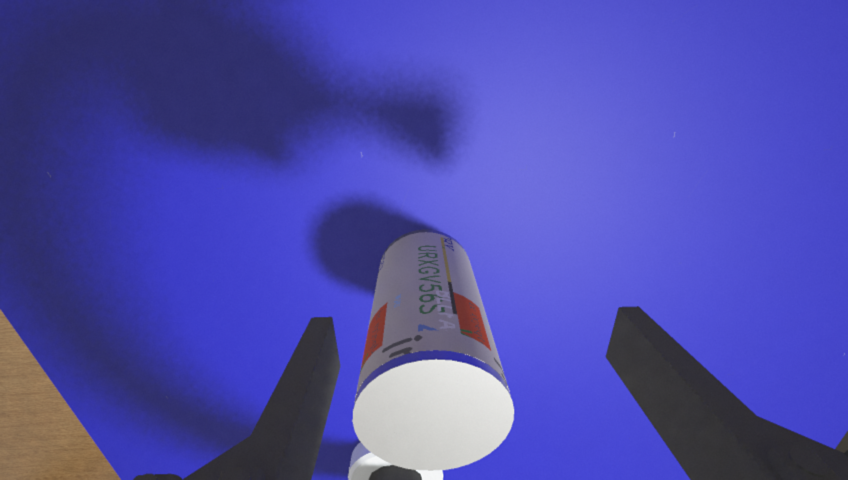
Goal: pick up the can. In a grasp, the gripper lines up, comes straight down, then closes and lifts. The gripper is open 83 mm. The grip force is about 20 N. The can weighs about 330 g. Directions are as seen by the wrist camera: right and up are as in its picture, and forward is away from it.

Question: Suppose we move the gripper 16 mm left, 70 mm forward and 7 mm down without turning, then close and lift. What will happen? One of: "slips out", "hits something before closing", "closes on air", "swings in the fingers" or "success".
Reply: success

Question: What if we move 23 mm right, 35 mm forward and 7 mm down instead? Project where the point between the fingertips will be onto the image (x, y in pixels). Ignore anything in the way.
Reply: [519, 330]
